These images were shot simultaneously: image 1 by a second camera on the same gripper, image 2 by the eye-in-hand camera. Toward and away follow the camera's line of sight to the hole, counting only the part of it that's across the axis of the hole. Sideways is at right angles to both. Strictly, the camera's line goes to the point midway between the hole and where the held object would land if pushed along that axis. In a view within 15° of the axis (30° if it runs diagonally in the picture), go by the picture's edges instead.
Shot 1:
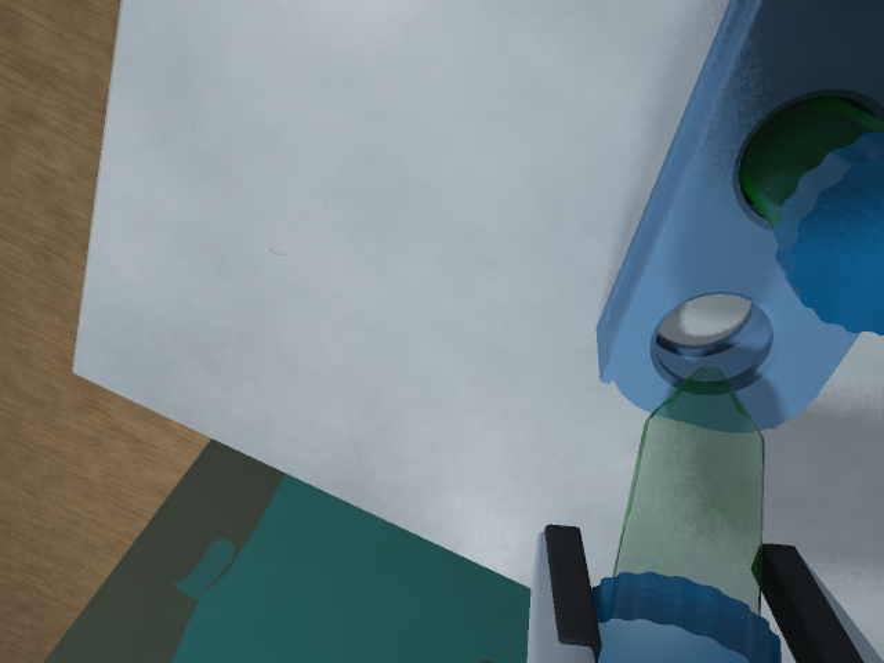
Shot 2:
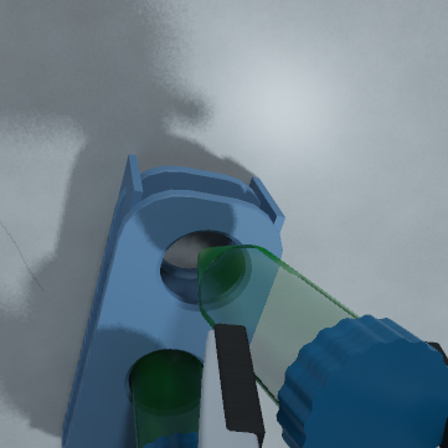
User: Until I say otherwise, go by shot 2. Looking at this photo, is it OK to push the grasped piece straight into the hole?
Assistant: Not yet. Swing the grasped piece's tail end 15° left and 5° to the far side, pivoting on its leading end. Shift the grasped piece 2.5 mm left and 6.9 mm to the far side. Then push it straight in.

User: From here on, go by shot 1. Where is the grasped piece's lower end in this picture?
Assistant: [709, 374]

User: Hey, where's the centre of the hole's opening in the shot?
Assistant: [714, 346]

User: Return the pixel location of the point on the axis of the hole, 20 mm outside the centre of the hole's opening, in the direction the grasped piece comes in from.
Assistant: [731, 391]

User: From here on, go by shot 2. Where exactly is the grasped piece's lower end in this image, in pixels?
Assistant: [206, 256]

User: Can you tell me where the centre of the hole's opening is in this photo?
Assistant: [203, 272]

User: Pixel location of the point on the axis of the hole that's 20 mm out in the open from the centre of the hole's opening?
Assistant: [216, 310]

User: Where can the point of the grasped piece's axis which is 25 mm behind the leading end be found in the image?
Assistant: [243, 291]

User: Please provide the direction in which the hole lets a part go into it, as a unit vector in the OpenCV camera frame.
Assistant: [-0.03, -0.37, 0.93]

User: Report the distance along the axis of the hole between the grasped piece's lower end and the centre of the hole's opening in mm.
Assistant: 2.4 mm

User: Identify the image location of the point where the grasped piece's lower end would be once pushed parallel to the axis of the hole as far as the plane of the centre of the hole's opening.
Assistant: [205, 252]

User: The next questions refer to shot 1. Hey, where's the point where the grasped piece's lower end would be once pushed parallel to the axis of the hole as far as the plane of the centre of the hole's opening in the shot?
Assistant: [707, 369]

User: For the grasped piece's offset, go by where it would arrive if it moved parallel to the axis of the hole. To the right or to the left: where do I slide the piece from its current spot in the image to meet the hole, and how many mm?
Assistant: To the right, 3.4 mm

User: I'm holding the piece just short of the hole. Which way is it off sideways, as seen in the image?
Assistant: Left.
